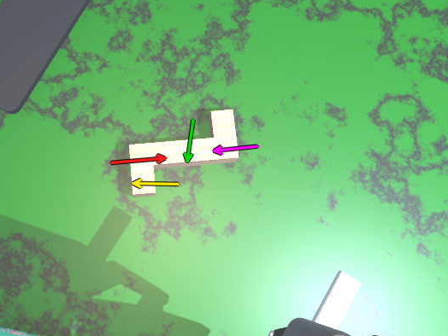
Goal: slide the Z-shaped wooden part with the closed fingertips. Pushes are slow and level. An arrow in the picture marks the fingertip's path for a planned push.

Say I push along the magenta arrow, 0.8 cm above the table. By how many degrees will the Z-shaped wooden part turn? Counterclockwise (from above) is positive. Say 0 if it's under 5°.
0
